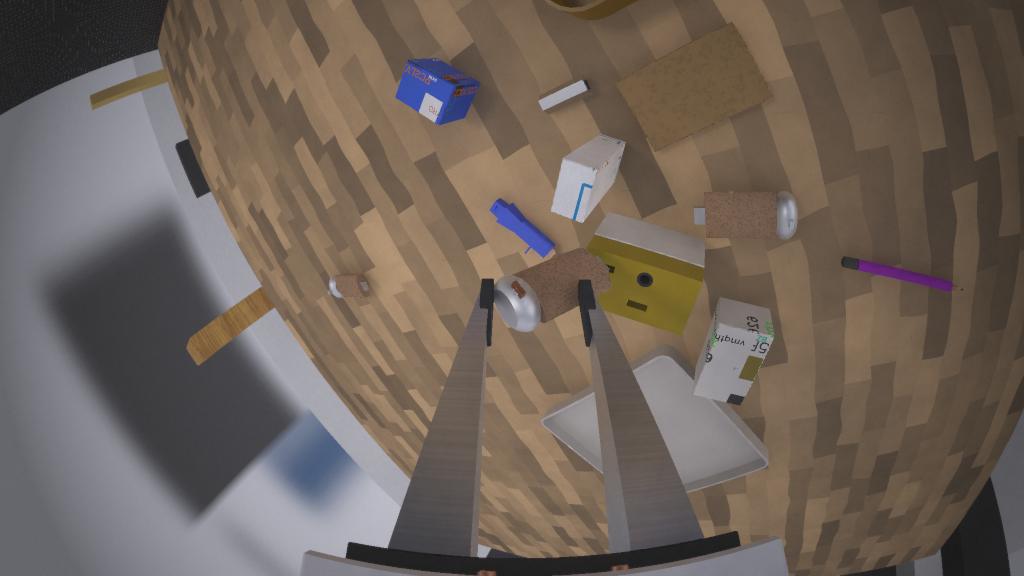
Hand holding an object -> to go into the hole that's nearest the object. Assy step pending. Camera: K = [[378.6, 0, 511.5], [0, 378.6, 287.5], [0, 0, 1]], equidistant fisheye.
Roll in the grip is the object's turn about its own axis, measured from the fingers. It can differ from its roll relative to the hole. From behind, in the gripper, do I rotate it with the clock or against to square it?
against
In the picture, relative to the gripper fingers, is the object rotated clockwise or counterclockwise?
It's rotated clockwise.
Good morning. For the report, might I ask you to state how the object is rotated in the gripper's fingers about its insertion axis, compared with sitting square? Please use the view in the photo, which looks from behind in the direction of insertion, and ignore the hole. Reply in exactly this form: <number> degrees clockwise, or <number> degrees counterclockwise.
19 degrees clockwise
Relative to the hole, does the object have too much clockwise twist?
Yes.
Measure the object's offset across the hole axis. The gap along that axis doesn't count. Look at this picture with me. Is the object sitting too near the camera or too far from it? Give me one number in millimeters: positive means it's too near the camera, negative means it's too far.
+5 mm
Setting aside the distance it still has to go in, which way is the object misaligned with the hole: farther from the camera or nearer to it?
Nearer
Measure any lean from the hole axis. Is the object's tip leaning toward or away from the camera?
It's leaning toward the camera.
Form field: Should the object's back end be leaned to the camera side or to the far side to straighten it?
The back end should be leaned 11° to the camera side.
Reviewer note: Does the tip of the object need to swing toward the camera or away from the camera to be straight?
The tip needs to swing 11° away from the camera.
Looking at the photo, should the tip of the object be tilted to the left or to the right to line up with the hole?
To the left.
